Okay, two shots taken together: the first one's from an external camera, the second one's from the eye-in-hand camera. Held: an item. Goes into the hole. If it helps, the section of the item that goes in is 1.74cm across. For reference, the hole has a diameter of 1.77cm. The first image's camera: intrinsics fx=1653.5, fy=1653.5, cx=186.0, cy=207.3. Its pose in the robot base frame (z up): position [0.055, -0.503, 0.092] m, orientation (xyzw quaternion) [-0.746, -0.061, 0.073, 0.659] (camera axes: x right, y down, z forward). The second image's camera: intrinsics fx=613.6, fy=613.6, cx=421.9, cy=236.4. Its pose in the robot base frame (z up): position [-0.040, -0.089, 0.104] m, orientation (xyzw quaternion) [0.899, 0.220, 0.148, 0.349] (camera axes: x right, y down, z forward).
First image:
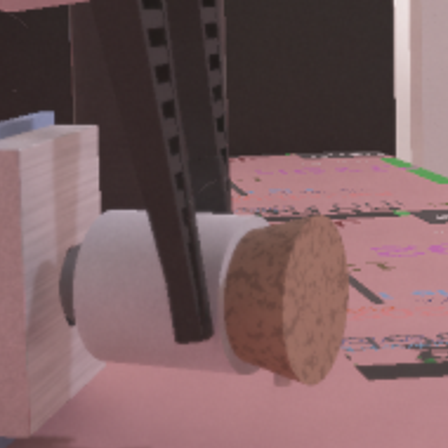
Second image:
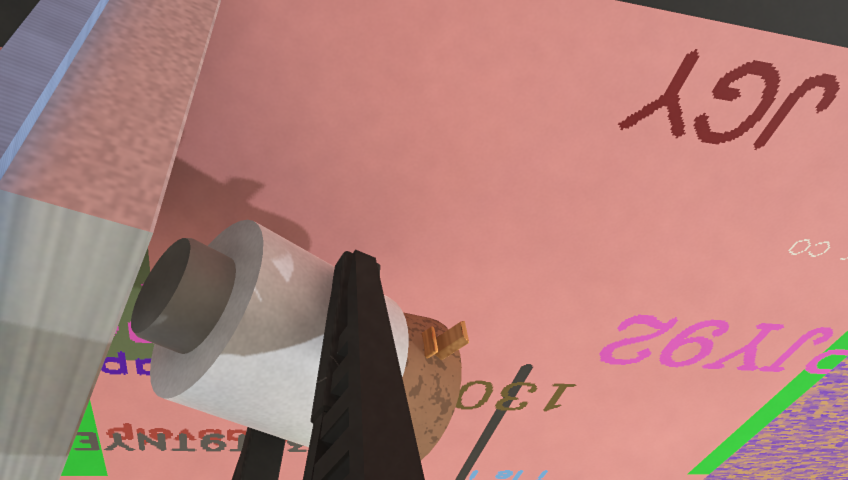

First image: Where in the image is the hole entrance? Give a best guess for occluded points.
(72, 286)

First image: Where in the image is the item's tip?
(79, 283)

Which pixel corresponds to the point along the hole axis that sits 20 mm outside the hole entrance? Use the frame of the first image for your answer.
(161, 286)

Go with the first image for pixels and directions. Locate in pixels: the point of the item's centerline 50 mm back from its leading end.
(297, 298)

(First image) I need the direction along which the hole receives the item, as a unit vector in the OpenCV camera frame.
[-0.98, 0.00, 0.19]

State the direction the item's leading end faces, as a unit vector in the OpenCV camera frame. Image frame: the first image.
[-0.89, -0.04, 0.45]

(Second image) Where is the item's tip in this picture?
(160, 284)

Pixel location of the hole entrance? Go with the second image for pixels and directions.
(151, 202)

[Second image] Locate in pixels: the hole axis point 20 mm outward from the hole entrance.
(281, 241)

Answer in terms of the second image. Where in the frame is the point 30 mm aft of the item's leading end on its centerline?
(309, 351)

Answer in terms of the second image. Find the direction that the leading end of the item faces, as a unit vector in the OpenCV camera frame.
[-0.68, -0.46, -0.57]

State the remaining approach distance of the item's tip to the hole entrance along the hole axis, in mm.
5.2 mm

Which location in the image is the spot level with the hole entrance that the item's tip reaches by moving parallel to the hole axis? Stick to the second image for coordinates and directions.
(125, 275)

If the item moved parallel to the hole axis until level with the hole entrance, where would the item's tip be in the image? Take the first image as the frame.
(55, 283)

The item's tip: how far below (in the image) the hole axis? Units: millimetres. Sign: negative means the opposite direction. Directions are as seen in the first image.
-0.7

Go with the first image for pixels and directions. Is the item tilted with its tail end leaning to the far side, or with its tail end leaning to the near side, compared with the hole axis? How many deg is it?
Near side, 16 degrees

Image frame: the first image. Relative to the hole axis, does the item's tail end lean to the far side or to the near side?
Near side

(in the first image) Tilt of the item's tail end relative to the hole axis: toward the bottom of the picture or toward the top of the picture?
Down

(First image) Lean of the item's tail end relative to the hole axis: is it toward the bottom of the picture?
Yes

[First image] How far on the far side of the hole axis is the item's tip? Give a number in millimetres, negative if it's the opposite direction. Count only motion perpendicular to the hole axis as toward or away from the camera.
-13.9

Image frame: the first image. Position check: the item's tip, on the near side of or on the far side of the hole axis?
Near side
